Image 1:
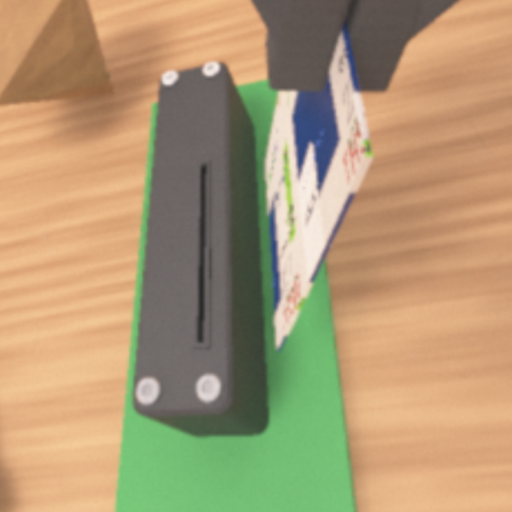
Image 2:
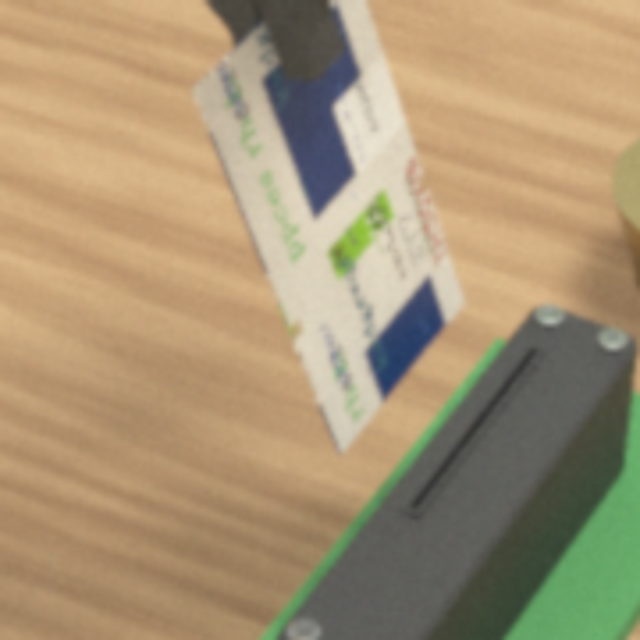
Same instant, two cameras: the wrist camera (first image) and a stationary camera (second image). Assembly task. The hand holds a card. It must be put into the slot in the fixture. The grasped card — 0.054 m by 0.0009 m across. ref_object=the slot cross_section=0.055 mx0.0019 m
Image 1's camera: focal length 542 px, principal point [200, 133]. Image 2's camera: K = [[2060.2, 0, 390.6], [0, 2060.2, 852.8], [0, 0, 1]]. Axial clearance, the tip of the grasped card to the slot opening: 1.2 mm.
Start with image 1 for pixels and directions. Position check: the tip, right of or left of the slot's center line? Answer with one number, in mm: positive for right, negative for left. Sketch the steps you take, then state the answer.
Tip at [272, 247], slot at [202, 244]
Gap along the axis ≈ 1.2 mm
Pushed straight in, it lands at [273, 249]
Its miss has a component of 70.9 px right
Scale that way ≈ 3.46 px/mm
Offset = 70.9 / 3.46 = 20.5 mm
Answer: 20.5

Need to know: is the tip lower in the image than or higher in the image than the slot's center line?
Lower

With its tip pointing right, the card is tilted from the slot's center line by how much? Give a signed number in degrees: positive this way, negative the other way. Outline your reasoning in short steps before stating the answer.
Tip at [272, 247]
50 mm back along its center line: [300, 142]
If it were straight, that would be at [215, 148]
The difference has a component of 82.6 px right
At about 4.97 px/mm, that's 82.6 / 4.97 = 16.6 mm
Its tail end leans asin(16.6 / 50) = 19° that way, so its tip points left
Answer: -19
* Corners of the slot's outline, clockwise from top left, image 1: [200, 165], [206, 164], [203, 340], [197, 341]
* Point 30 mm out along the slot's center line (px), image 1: [162, 194]
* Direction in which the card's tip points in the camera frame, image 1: [0.00, 0.59, 0.81]
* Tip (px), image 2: [403, 377]
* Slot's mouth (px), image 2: [475, 426]
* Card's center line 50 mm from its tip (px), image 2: [330, 177]
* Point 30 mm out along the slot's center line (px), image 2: [478, 321]
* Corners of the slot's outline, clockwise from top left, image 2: [531, 348], [538, 351], [417, 508], [409, 505]
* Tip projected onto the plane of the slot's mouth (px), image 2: [403, 380]
